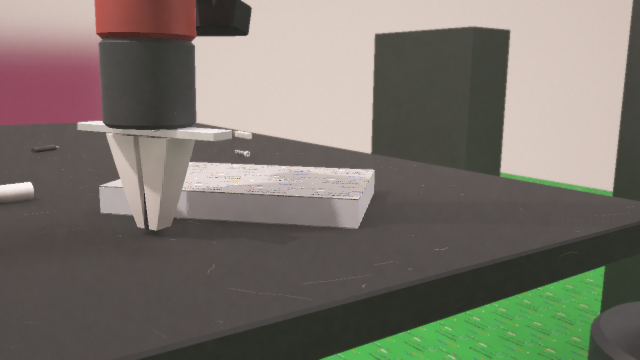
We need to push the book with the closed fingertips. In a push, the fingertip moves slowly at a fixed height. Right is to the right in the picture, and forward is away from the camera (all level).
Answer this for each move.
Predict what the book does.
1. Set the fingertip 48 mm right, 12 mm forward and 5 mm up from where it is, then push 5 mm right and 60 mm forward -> It slides along with almost no turn.
